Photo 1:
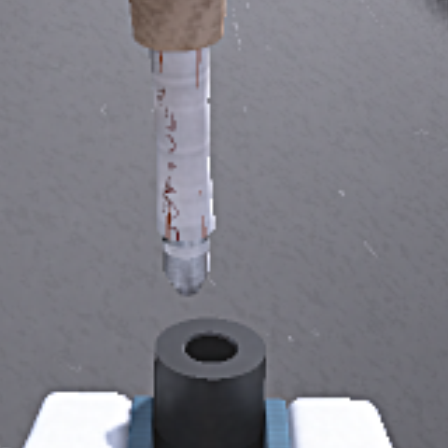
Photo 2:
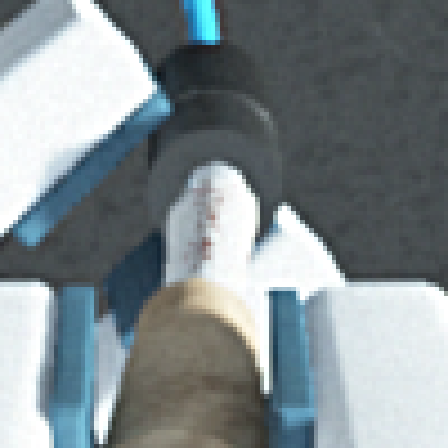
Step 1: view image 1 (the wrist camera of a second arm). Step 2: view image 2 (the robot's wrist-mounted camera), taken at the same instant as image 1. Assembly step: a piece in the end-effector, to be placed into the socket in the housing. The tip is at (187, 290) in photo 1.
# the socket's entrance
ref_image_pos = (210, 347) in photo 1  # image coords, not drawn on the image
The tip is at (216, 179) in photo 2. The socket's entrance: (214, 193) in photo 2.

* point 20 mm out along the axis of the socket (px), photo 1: (214, 177)
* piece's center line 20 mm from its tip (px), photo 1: (181, 121)
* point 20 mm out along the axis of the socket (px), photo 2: (219, 292)
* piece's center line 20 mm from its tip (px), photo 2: (205, 279)
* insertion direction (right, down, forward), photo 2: [0.06, -0.19, 0.98]
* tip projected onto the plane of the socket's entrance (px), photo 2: (215, 155)
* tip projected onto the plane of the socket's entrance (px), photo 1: (187, 334)
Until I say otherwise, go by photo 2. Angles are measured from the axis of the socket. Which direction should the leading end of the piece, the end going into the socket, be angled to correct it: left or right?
left
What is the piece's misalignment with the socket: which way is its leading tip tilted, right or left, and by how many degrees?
Right, 4 degrees
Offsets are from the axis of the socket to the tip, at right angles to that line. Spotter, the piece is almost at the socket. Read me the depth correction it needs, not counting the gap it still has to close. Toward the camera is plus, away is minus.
-3 mm
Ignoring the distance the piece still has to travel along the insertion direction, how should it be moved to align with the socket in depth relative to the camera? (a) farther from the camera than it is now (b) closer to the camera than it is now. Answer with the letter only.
a
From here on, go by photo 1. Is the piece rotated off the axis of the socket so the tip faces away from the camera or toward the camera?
away
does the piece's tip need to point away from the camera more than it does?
no
